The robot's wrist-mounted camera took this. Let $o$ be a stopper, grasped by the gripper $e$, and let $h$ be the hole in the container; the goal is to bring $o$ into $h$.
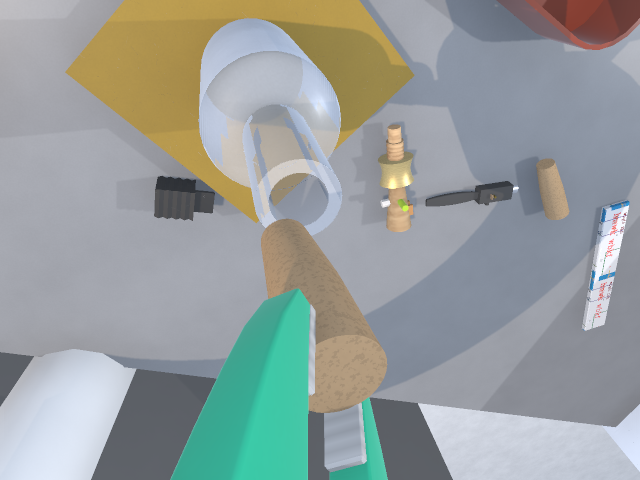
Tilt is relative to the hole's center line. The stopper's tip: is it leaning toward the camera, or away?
away
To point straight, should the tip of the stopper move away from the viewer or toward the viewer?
toward
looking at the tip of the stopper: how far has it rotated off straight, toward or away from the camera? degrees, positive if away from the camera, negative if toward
+3°
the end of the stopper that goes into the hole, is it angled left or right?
left
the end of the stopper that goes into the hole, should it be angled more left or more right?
right
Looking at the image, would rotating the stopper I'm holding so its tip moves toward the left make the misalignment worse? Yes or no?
Yes
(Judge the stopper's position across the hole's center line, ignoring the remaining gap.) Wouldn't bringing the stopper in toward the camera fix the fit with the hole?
Yes
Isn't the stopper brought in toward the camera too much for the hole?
No
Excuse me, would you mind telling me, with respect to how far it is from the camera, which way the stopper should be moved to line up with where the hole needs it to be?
Nearer the camera
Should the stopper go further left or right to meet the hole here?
right
